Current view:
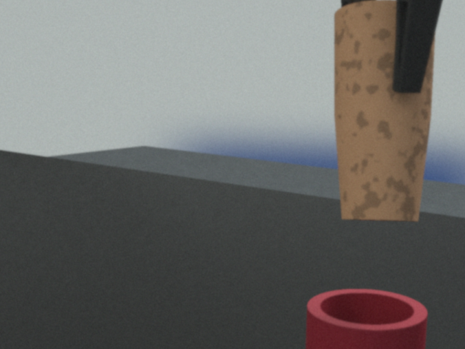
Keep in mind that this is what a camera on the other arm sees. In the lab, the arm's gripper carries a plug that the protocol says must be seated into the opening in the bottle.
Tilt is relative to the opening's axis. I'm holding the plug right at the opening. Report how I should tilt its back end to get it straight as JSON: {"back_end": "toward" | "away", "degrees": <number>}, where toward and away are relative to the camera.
{"back_end": "toward", "degrees": 13}
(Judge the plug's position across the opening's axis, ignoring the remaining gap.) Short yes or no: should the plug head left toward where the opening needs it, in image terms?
Yes
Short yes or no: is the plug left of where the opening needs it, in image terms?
No
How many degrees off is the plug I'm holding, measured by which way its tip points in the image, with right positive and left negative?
2°
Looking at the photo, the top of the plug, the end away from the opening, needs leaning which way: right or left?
right
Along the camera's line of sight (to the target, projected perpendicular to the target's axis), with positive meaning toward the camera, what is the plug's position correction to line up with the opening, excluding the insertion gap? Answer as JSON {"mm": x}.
{"mm": -3.1}
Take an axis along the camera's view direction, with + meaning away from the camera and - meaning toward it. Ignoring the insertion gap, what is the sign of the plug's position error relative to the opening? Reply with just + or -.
-
